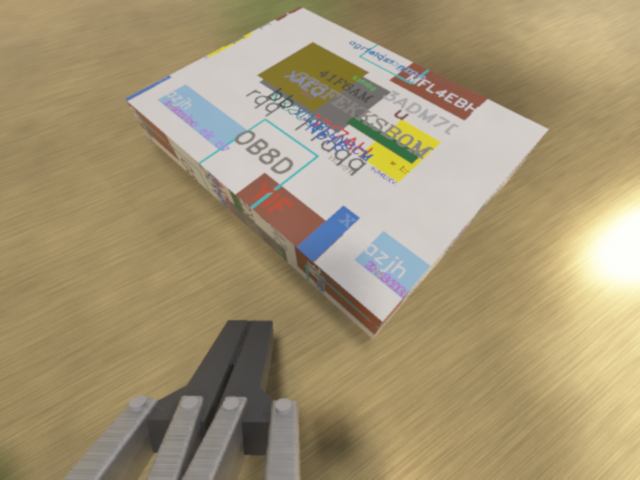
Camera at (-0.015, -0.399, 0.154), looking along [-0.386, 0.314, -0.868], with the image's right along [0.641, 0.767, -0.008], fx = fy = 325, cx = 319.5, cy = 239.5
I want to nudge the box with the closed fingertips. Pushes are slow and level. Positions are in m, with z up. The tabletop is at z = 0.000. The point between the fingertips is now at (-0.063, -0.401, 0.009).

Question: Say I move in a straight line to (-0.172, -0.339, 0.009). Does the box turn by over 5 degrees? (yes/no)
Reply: yes

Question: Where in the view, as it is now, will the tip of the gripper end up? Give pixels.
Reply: (236, 136)

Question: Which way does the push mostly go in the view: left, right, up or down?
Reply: up

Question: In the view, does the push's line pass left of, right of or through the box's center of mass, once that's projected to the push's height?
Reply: Left of it

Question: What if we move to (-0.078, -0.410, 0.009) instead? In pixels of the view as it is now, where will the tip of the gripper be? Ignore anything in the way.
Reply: (214, 320)
